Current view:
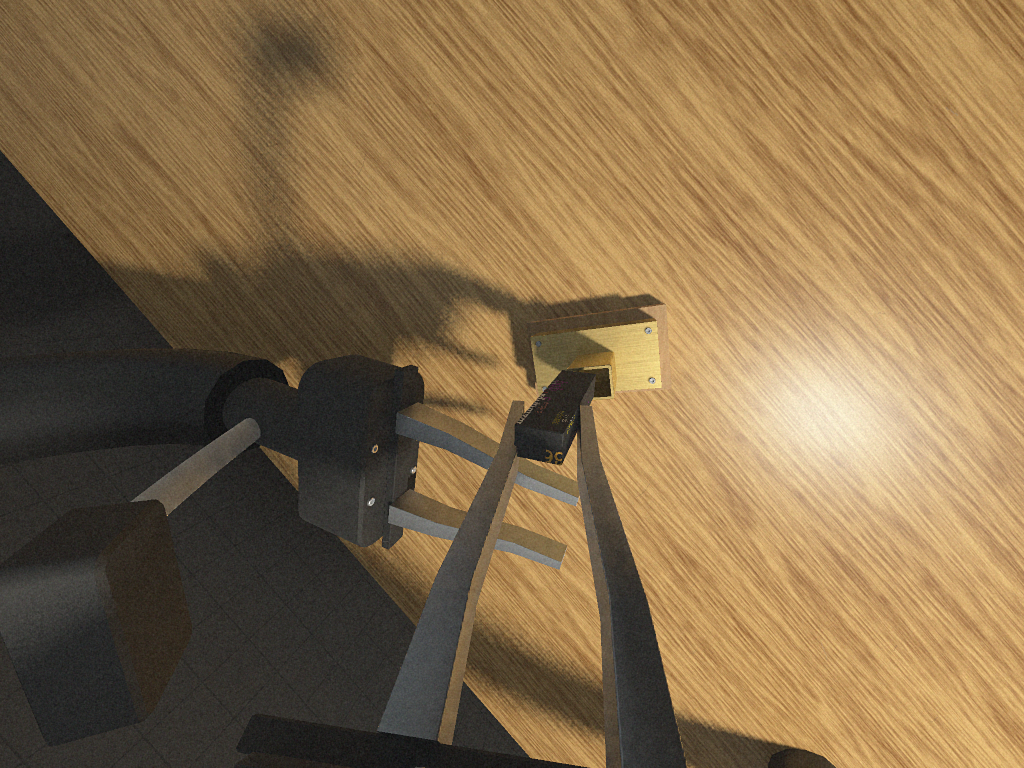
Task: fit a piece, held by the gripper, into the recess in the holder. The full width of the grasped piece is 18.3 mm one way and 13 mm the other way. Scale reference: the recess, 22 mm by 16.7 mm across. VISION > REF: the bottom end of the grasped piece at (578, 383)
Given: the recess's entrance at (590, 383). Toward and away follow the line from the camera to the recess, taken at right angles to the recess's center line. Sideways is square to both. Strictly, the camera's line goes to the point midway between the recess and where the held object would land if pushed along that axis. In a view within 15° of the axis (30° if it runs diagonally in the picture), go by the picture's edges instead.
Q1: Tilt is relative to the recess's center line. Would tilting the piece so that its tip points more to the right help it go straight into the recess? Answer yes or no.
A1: no
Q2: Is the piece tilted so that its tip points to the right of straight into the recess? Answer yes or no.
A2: yes
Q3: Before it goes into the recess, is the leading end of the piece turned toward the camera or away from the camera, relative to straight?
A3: toward
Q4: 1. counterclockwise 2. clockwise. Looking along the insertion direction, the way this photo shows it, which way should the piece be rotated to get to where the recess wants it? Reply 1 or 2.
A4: 1
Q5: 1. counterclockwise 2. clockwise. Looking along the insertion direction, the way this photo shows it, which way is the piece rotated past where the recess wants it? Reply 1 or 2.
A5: 2
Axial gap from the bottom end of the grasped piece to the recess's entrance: 9 mm
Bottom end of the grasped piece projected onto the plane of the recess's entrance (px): (580, 379)
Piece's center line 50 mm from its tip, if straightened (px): (563, 412)
